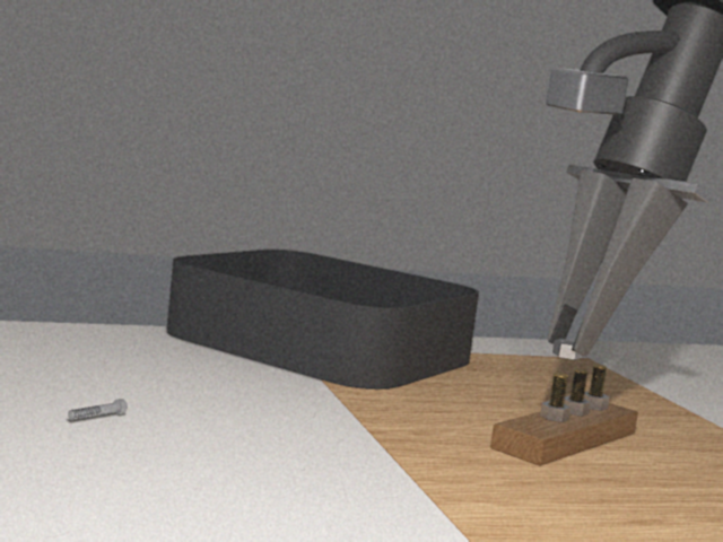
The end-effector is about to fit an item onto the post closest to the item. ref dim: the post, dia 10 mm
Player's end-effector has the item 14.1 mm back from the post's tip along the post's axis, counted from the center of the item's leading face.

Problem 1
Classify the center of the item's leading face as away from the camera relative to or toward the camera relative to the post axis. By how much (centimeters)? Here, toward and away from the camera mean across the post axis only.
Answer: Can't tell exactly from this view: probably between 1.00 cm toward and 0.40 cm away. I'd look again from closer, or from another side.
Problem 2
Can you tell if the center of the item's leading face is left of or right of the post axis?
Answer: right
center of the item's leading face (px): (566, 355)
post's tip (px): (560, 374)
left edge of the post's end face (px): (553, 373)
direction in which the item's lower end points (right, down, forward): [-0.14, 0.97, 0.18]
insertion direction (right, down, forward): [-0.12, 0.98, 0.15]
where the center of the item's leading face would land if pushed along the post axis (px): (563, 377)
